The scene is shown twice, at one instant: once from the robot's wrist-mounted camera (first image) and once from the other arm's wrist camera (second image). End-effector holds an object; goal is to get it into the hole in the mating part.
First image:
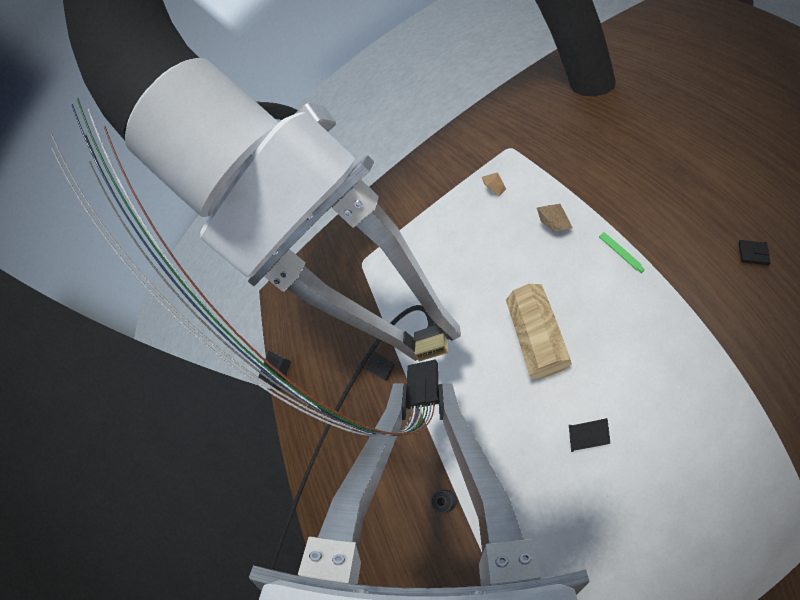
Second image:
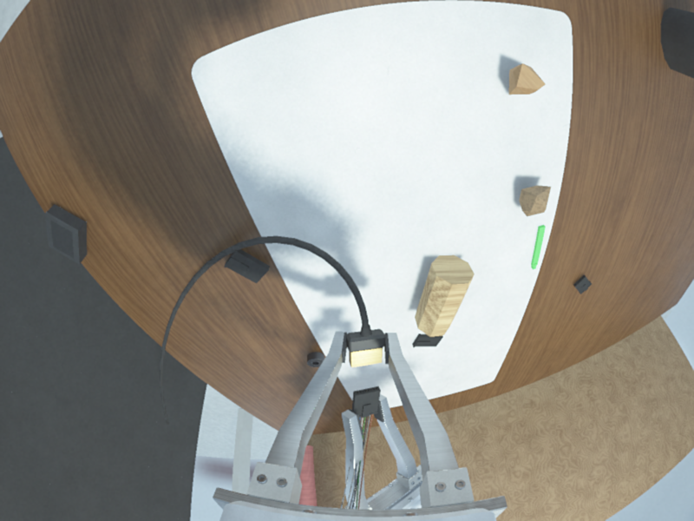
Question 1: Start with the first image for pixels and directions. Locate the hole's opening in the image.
(431, 353)
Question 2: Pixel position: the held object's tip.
(422, 363)
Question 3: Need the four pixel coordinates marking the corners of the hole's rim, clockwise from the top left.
(416, 355), (443, 347), (445, 352), (420, 359)
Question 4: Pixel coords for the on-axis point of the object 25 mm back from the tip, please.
(422, 398)
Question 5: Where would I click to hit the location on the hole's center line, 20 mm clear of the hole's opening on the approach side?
(431, 375)
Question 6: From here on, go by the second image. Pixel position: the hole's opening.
(365, 361)
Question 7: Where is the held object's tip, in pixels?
(367, 390)
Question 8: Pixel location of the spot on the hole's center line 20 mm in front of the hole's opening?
(364, 382)
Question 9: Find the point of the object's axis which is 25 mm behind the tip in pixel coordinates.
(364, 410)
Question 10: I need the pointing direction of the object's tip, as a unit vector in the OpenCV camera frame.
[0.03, -0.90, -0.43]
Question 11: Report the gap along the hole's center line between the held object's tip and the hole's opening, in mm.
18 mm
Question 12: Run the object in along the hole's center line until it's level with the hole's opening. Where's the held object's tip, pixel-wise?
(367, 371)
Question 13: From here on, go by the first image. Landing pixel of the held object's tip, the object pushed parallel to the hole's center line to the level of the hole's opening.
(423, 343)
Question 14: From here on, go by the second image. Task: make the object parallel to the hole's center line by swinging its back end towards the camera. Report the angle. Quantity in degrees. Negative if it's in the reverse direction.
7
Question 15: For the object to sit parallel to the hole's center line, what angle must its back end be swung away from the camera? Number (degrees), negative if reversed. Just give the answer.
-7
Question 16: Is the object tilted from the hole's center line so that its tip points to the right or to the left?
Right
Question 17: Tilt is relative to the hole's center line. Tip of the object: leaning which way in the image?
Right
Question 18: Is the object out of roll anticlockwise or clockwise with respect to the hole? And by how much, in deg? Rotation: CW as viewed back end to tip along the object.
Clockwise, 4°
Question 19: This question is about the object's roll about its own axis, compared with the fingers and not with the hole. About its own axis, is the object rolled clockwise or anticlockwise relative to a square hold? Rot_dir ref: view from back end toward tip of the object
Anticlockwise
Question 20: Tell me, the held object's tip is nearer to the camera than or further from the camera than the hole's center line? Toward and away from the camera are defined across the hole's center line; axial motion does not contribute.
Nearer
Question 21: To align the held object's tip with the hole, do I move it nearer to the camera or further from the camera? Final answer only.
Further
